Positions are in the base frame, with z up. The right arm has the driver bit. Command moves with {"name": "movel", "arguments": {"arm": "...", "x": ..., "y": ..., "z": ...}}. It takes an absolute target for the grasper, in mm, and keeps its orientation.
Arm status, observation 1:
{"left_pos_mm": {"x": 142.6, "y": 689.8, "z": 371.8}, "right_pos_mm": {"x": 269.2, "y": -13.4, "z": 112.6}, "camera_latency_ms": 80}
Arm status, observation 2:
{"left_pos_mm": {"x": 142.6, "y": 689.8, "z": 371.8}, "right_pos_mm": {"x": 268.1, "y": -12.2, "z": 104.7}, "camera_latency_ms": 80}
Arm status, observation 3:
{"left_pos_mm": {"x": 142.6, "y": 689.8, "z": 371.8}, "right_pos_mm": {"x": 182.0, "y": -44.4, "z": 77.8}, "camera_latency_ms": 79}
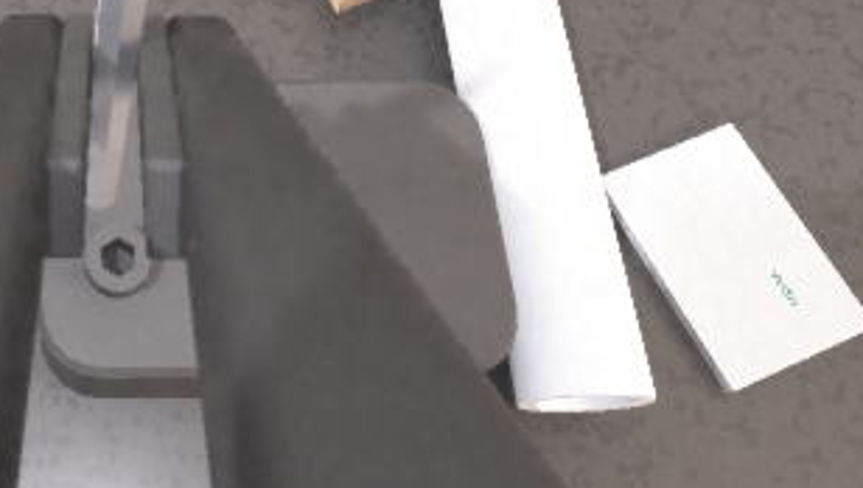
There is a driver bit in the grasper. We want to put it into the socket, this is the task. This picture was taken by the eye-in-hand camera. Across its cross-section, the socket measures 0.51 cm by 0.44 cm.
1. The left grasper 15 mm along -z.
{"name": "movel", "arguments": {"arm": "left", "x": 142.6, "y": 689.8, "z": 356.8}}
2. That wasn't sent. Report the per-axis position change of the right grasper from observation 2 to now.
{"x": -86.1, "y": -32.2, "z": -26.9}
